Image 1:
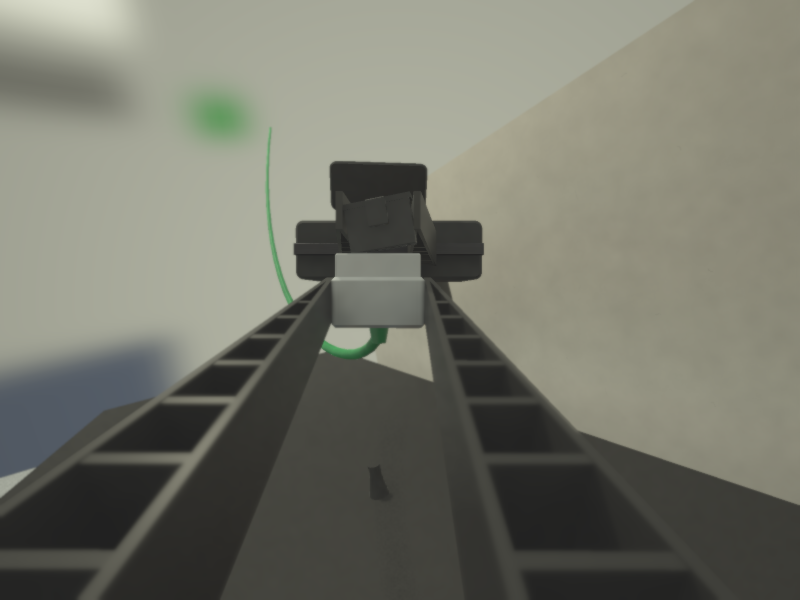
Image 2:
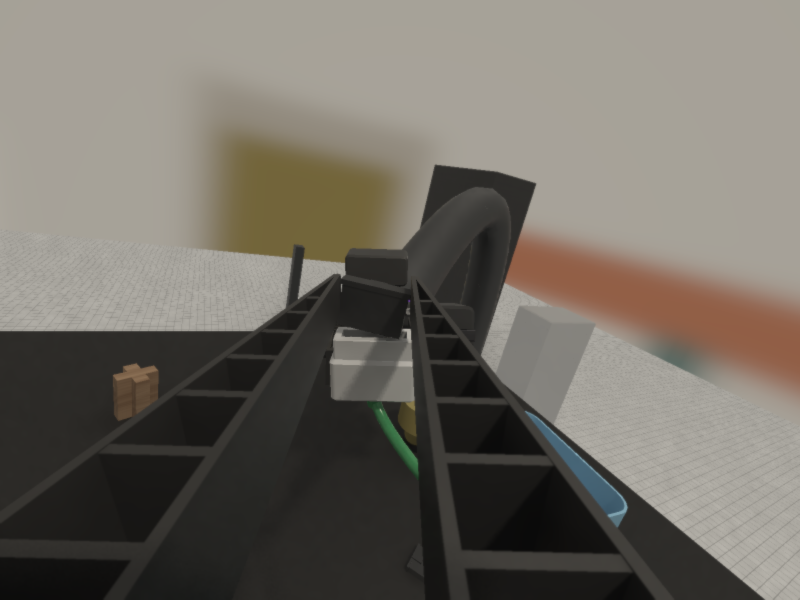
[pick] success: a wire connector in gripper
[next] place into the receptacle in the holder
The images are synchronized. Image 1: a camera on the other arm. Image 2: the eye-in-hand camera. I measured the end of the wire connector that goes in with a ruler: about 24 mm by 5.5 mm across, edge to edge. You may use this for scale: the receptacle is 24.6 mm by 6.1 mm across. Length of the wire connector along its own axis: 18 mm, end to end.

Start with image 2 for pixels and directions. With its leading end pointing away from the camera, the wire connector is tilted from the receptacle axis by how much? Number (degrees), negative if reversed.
1

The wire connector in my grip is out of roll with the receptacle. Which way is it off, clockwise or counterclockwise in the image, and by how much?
Clockwise, by 9°.

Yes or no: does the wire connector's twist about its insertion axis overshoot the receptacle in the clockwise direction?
Yes

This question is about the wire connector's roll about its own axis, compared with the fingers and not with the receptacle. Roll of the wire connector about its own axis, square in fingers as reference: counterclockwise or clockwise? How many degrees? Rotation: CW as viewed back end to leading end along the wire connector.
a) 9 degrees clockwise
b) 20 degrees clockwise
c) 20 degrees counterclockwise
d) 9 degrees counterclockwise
a

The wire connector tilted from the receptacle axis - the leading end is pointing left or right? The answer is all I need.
left

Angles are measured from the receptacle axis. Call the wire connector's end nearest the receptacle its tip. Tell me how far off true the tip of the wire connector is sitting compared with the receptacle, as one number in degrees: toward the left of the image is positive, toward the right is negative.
9°

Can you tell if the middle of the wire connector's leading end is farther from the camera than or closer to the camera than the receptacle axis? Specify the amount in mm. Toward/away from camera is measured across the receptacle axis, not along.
closer, 0.5 mm

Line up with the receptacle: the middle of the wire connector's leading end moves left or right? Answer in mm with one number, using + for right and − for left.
2.0

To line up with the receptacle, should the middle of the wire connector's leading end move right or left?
right
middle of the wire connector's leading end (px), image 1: (384, 249)
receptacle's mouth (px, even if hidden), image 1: (378, 255)
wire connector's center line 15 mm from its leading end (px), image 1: (377, 208)
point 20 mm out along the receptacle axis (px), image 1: (378, 200)
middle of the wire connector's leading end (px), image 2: (369, 329)
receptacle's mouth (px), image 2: (374, 334)
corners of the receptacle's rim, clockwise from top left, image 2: (343, 329), (406, 331), (407, 338), (340, 336)
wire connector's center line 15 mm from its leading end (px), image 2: (376, 292)
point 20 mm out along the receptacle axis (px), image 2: (375, 283)
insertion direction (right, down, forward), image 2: [-0.03, 0.94, 0.35]
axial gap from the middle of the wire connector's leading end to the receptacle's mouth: 2.2 mm
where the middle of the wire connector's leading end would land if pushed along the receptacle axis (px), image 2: (369, 334)
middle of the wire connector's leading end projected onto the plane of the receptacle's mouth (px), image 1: (384, 255)
